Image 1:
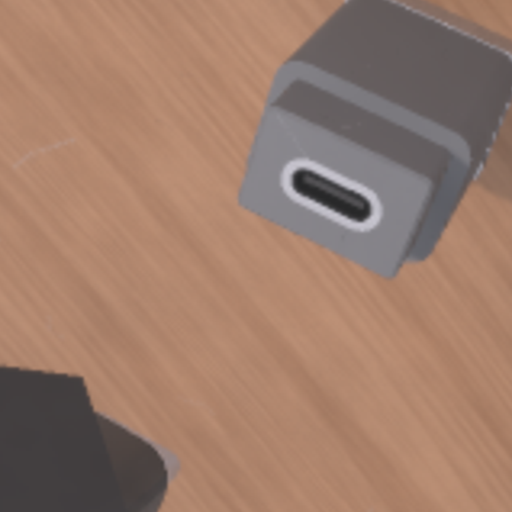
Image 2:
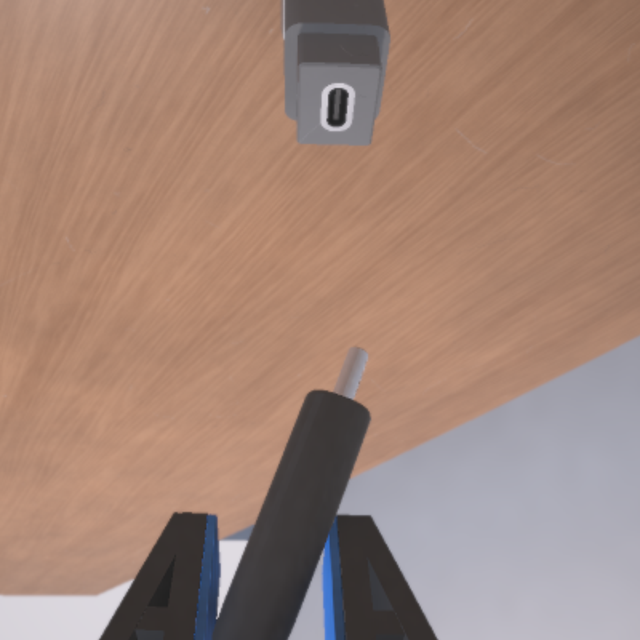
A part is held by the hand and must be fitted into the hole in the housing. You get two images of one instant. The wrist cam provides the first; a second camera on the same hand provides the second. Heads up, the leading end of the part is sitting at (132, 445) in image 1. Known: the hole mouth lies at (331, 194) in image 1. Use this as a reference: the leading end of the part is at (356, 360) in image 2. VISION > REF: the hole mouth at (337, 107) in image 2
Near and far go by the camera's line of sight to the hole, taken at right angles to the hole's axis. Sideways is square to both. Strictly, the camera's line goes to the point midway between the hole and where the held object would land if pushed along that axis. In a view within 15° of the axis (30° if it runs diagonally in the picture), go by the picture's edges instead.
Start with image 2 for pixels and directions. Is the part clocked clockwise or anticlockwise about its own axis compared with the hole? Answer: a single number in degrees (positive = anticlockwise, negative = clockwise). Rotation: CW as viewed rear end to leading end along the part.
-1
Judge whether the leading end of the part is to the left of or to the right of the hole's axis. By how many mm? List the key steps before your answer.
Leading end at (356, 360), hole at (337, 107)
Gap along the axis ≈ 44.4 mm
Pushed straight in, it lands at (341, 110)
Its miss has a component of 4.1 px to the right
Scale that way ≈ 6.37 px/mm
Offset = 4.1 / 6.37 = 0.6 mm
Final answer: 0.6 mm right
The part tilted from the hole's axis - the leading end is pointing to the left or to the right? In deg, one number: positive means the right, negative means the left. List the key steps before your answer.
Leading end at (356, 360)
30 mm back along its center line: (269, 588)
If it were straight, that would be at (362, 605)
The difference has a component of 92.7 px to the left
At about 8.85 px/mm, that's 92.7 / 8.85 = 10.5 mm
Its rear end leans asin(10.5 / 30) = 20° that way, so its leading end points to the right
Final answer: 20
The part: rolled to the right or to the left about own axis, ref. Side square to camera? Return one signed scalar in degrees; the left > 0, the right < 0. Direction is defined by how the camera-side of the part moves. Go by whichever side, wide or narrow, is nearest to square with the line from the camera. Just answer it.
2
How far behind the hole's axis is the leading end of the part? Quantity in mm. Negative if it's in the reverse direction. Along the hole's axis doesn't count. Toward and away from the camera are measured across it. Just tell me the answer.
0.6
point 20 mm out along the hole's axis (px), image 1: (259, 288)
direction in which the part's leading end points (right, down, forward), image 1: [0.48, -0.19, 0.86]
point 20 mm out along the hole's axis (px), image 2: (343, 204)
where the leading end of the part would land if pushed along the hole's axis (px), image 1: (324, 198)
